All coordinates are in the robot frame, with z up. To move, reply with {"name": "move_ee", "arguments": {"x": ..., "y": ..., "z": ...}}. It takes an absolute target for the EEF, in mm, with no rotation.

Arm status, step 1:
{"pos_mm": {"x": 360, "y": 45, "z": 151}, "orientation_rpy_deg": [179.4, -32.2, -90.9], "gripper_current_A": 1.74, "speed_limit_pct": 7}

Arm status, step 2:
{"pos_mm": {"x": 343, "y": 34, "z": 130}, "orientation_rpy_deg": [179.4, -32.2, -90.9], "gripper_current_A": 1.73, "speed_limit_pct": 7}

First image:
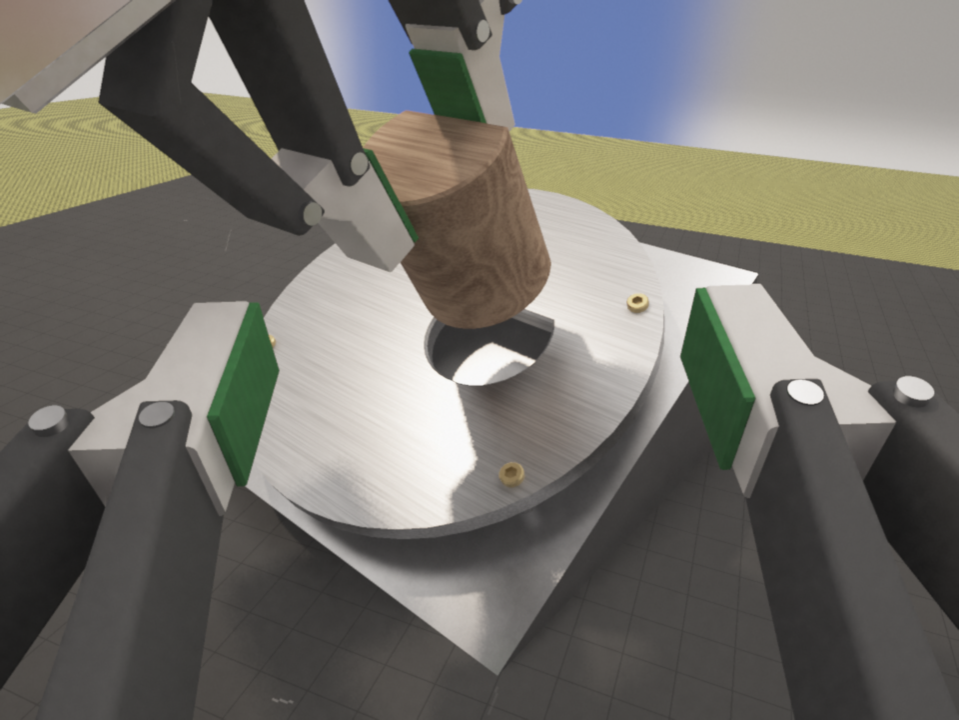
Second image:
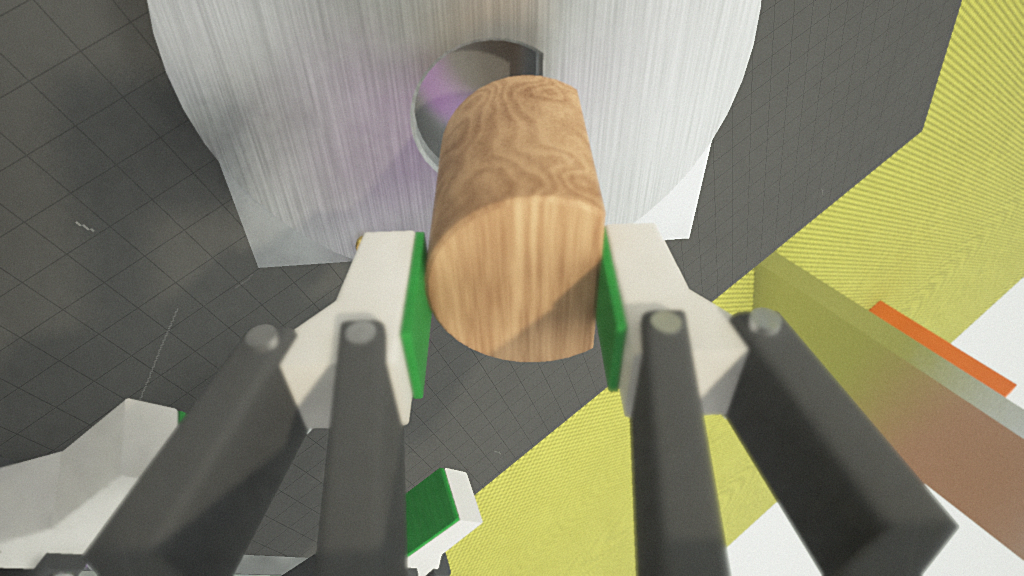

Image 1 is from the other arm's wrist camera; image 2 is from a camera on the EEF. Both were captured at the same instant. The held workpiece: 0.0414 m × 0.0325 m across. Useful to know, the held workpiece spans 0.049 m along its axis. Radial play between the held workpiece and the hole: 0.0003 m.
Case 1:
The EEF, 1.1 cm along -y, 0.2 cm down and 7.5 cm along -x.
{"name": "move_ee", "arguments": {"x": 268, "y": 23, "z": 128}}

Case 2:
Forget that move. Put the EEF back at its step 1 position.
{"name": "move_ee", "arguments": {"x": 360, "y": 45, "z": 151}}
